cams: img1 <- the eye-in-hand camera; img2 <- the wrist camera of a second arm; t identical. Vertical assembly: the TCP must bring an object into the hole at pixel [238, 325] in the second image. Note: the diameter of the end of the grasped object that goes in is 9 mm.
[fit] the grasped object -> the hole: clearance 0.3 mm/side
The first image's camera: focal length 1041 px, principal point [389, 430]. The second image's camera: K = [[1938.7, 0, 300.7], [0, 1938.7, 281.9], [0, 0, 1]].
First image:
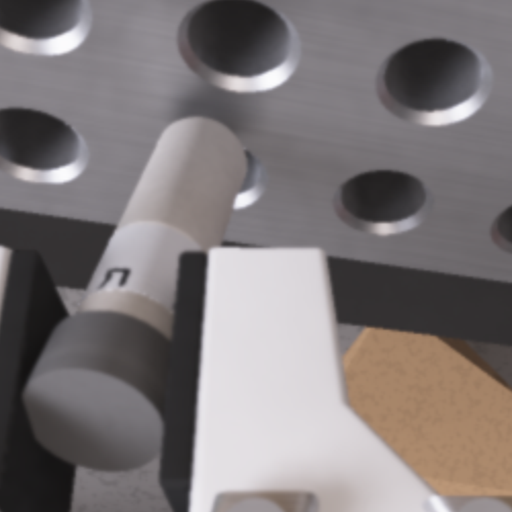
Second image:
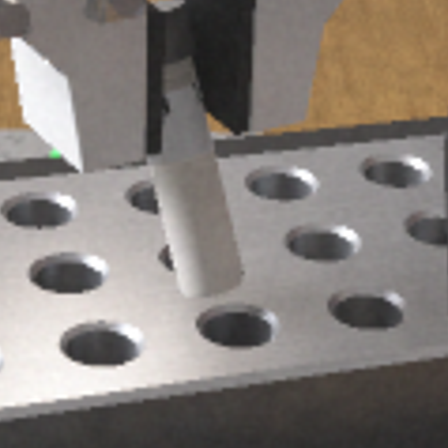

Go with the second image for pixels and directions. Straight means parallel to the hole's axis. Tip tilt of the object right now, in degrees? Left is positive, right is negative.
-16°

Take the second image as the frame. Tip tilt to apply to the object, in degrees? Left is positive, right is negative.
+16°

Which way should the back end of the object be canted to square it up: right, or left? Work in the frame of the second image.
It should be canted right.

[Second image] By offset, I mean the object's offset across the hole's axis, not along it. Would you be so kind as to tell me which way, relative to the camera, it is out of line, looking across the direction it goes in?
Away from the camera

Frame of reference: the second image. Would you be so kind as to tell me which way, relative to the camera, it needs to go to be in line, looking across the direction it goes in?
Toward the camera

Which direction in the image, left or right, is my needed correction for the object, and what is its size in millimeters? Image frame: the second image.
Right, 3.6 mm

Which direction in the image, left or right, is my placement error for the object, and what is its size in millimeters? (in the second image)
Left, 3.6 mm

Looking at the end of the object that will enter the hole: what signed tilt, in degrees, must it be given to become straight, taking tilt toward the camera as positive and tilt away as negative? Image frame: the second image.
-13°

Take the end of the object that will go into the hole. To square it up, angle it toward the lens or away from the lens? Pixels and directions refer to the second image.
Away from the lens

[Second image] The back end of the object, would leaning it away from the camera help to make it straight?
No
